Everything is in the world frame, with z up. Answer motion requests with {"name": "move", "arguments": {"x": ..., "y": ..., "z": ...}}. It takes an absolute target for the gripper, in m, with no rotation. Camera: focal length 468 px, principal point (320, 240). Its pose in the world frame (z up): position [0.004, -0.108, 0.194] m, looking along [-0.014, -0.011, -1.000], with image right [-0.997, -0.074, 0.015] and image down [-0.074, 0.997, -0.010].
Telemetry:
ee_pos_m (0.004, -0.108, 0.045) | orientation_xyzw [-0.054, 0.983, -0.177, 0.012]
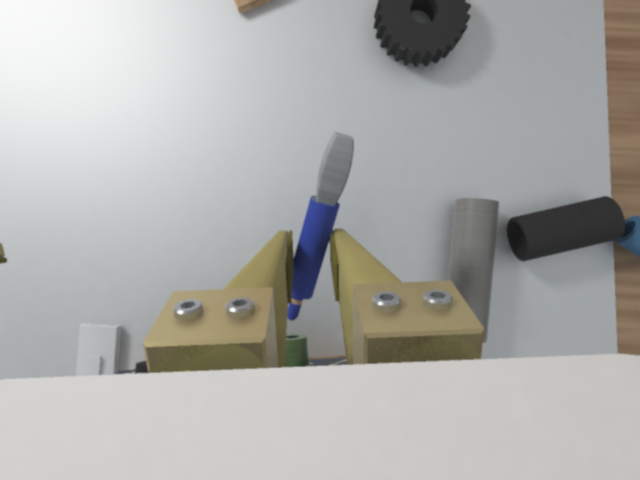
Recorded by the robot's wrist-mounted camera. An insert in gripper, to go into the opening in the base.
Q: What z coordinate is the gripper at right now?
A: 0.045
